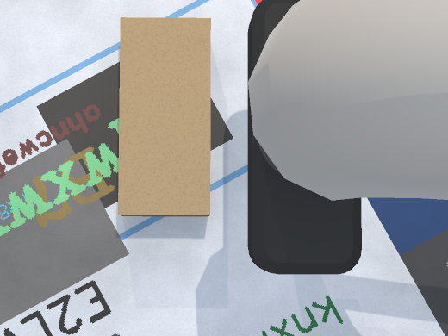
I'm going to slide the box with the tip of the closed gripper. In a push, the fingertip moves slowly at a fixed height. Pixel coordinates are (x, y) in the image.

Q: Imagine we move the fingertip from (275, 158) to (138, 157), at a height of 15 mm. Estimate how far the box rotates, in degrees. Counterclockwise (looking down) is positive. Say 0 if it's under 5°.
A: -34
